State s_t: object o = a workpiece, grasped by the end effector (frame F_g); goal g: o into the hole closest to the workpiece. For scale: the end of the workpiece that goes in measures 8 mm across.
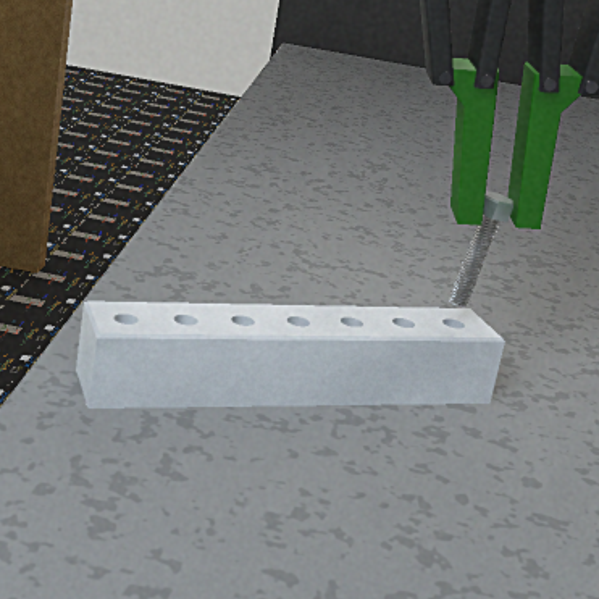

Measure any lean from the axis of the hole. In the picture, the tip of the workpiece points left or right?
left
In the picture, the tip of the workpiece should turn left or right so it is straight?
right
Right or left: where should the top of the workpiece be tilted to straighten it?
left
